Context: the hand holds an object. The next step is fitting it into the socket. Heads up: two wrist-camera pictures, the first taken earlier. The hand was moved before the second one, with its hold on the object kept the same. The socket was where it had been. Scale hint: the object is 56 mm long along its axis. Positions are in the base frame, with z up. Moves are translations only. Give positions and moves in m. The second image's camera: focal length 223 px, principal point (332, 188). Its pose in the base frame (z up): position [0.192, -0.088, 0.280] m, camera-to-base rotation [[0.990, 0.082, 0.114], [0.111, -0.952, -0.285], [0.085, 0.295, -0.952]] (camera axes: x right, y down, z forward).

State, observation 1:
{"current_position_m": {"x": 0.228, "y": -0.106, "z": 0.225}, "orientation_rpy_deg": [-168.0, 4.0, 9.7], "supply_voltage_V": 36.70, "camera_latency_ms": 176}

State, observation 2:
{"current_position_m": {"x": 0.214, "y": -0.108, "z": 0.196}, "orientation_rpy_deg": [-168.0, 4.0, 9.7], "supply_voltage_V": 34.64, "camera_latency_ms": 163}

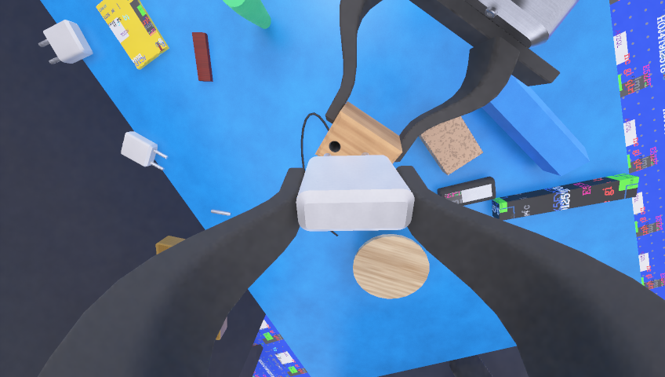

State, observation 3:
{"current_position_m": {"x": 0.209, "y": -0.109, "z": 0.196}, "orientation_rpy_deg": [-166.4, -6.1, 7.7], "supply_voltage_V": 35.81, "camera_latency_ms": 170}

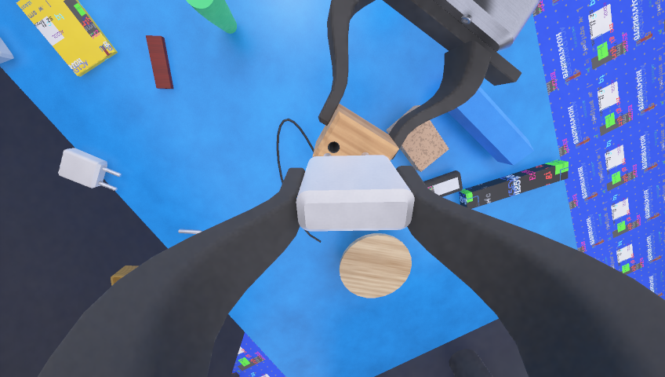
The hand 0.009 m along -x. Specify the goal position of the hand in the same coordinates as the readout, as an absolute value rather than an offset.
{"x": 0.200, "y": -0.109, "z": 0.196}
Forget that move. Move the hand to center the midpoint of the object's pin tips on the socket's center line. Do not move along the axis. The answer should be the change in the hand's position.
{"x": 0.002, "y": -0.001, "z": 0.000}
